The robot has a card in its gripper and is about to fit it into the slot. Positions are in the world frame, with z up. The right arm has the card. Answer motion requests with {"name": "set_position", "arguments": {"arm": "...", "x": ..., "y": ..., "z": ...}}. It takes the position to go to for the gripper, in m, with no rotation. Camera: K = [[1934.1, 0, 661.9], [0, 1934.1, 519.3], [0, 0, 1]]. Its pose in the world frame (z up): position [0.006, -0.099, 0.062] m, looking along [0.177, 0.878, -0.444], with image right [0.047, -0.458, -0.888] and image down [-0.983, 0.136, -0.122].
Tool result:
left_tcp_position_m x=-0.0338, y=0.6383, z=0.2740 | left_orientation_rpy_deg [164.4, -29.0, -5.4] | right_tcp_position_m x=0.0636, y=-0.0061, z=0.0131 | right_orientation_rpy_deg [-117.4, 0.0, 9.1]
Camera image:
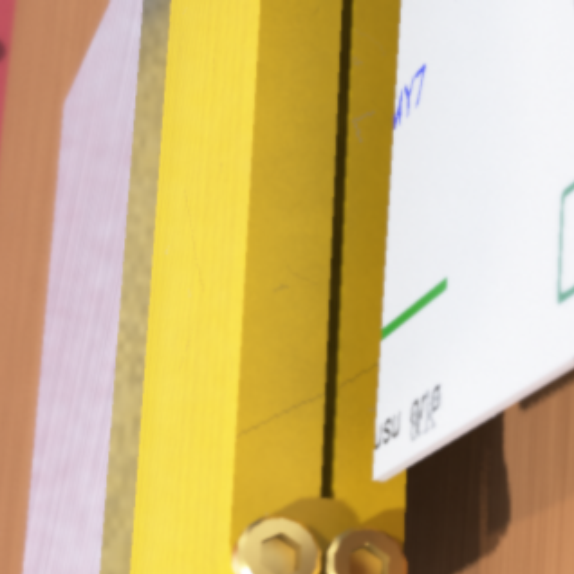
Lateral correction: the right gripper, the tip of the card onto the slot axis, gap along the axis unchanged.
{"name": "set_position", "arguments": {"arm": "right", "x": 0.0636, "y": -0.0061, "z": 0.0154}}

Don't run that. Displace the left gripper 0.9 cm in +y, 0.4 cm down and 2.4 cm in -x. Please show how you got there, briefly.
Now at x=-0.0338, y=0.6383, z=0.2740
Move by x=-0.0240, y=0.0090, z=-0.0040
x: -0.0338 - 0.0240 = -0.0578
y: 0.6383 + 0.0090 = 0.6473
z: 0.2740 - 0.0040 = 0.2700
Answer: {"name": "set_position", "arguments": {"arm": "left", "x": -0.0578, "y": 0.6473, "z": 0.2700}}

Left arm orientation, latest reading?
[164.4, -29.0, -5.4]
